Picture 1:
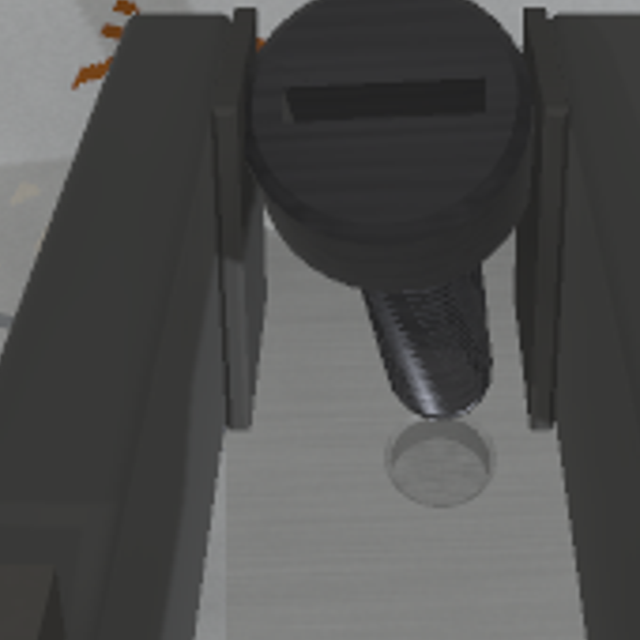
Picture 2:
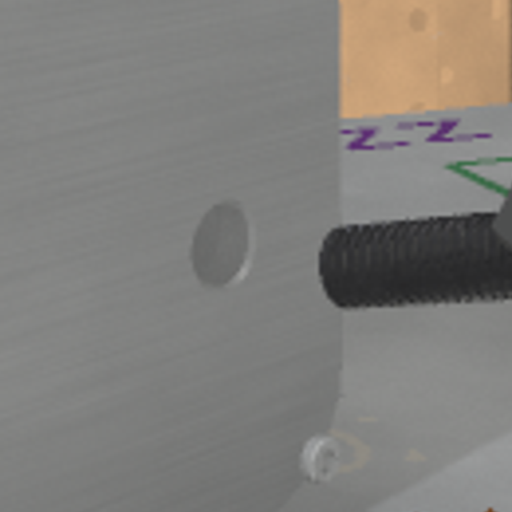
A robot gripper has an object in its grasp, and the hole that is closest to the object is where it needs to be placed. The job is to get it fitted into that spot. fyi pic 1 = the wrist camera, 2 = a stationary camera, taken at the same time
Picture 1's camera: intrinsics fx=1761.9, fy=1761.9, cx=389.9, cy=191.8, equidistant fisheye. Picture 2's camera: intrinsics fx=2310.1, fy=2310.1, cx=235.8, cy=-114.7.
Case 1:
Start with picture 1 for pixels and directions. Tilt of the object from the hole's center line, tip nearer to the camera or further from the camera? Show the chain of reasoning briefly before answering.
Tip at (440,371)
50 mm back along its center line: (394,151)
If it were straight, that would be at (457,14)
The difference has a component of 126.7 px nearer to the camera
At about 11.1 px/mm, that's 126.7 / 11.1 = 11.4 mm
Its back end leans asin(11.4 / 50) = 13° that way, so its tip points further from the camera
Answer: Further
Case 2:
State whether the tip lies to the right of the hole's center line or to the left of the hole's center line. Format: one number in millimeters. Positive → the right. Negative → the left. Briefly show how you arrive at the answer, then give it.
Tip at (440,371), hole at (440,457)
Gap along the axis ≈ 18.5 mm
Pushed straight in, it lands at (436,462)
Its miss has a component of 3.7 px to the left
Scale that way ≈ 9.71 px/mm
Offset = 3.7 / 9.71 = 0.4 mm
Answer: -0.4
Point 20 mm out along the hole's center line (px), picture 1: (445,358)
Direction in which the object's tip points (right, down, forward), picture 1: [0.09, 0.39, 0.92]
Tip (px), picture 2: (342,267)
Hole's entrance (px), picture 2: (224,246)
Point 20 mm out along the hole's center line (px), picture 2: (349,275)
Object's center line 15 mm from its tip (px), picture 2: (448,259)
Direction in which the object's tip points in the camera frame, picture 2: [-0.77, 0.16, 0.61]
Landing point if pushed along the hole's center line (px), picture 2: (227,241)
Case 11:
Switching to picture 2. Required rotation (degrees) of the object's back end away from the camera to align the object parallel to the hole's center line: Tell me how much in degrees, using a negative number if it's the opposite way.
-1
